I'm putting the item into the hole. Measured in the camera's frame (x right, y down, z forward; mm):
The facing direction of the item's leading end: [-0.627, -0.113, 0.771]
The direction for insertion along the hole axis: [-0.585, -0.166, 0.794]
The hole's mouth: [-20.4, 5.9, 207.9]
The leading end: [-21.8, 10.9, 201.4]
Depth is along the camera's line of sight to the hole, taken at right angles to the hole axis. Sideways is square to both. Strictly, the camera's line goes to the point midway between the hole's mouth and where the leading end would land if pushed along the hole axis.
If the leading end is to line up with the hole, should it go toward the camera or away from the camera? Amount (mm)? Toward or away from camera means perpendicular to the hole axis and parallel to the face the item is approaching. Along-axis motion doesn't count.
Away, 3 mm
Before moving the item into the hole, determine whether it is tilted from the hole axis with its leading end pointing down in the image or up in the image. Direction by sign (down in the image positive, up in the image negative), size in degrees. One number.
4
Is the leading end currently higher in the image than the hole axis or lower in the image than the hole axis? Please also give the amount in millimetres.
Lower, 6 mm
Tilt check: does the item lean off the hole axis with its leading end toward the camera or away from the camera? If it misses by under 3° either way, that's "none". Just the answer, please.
none
